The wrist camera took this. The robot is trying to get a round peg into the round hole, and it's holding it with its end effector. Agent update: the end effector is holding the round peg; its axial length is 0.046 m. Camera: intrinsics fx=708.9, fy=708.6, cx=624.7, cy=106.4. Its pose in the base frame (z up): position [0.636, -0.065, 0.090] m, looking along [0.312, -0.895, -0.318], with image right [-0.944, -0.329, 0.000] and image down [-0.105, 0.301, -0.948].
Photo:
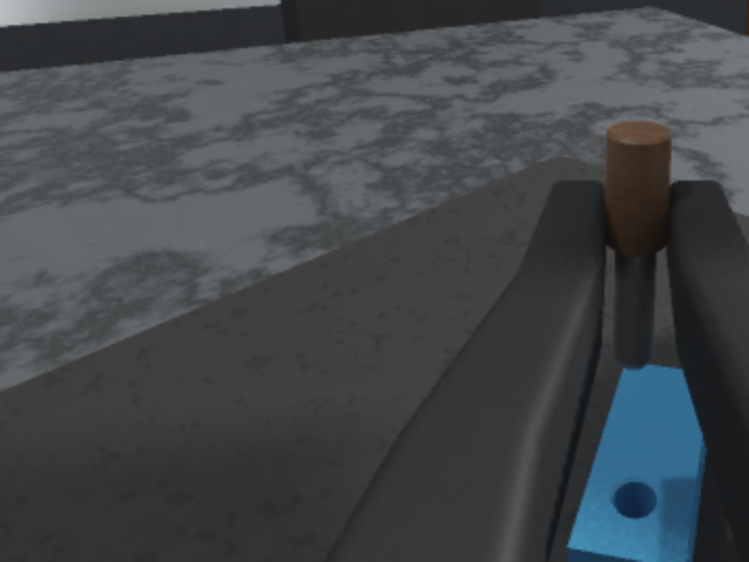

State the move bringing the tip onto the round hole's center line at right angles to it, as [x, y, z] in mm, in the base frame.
[-0.3, -0.9, 0.0]

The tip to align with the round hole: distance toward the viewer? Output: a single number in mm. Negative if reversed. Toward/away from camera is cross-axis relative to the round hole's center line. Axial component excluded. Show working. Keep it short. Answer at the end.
Tip at [632, 365], round hole at [635, 497]
Gap along the axis ≈ 32.2 mm
Pushed straight in, it lands at [632, 500]
Its miss has a component of 3.1 px toward the viewer
Scale that way ≈ 4.21 px/mm
Offset = 3.1 / 4.21 = 0.7 mm
Answer: -0.7

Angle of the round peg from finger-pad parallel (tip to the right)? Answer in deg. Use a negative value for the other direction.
-1

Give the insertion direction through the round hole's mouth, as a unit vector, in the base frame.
[0.00, 0.00, -1.00]

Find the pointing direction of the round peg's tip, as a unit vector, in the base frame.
[0.01, 0.02, -1.00]

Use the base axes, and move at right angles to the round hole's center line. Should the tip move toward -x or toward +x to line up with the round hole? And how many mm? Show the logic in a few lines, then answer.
Move to the right ≈ 0.6 mm, along [-0.95, -0.31, 0.00]
Move away from the viewer ≈ 0.7 mm, along [0.31, -0.95, 0.00]
x: 0.6 × -0.95 + 0.7 × 0.31 = -0.4 mm
Answer: -x, 0.4 mm
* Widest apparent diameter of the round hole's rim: 44 px
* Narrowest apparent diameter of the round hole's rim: 36 px
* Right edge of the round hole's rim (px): [657, 497]
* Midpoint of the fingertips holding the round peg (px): [636, 223]
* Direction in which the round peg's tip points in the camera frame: [-0.02, 0.95, 0.30]
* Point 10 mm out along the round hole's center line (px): [635, 457]
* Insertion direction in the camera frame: [0.00, 0.95, 0.32]
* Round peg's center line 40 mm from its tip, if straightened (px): [633, 166]
